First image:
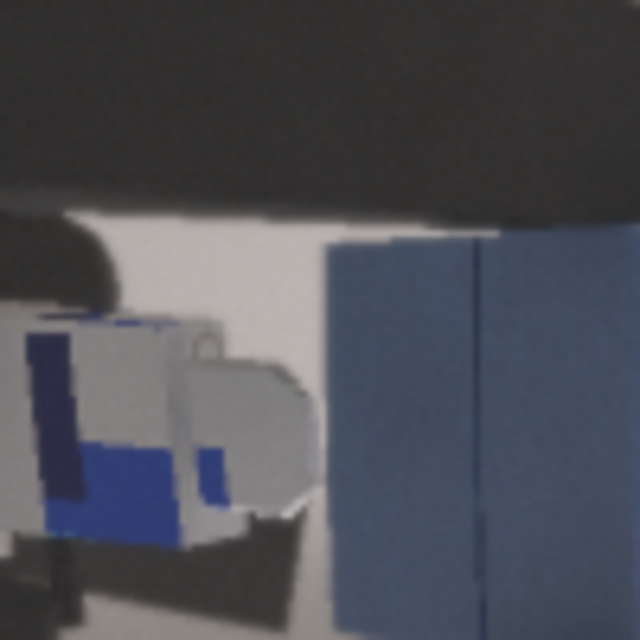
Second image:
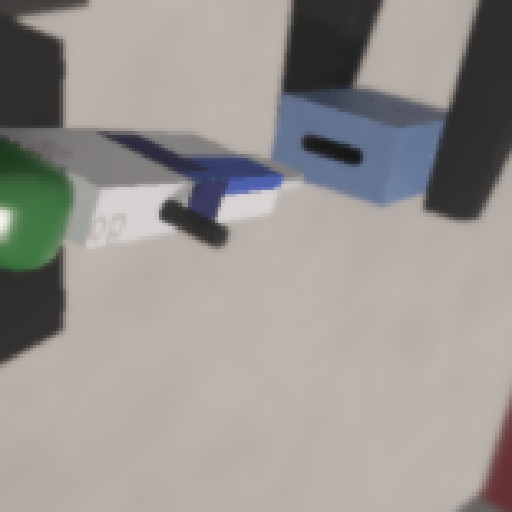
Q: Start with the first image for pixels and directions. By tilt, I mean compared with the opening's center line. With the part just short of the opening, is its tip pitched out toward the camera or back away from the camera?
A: Back away from the camera

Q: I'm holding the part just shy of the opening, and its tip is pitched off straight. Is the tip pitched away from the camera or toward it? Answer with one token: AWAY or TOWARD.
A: AWAY

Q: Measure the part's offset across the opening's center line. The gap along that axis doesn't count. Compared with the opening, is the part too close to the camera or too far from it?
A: Too far

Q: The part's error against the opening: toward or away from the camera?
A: Away

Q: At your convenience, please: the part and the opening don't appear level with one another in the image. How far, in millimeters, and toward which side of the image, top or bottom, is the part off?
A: Toward the bottom, 0.8 mm
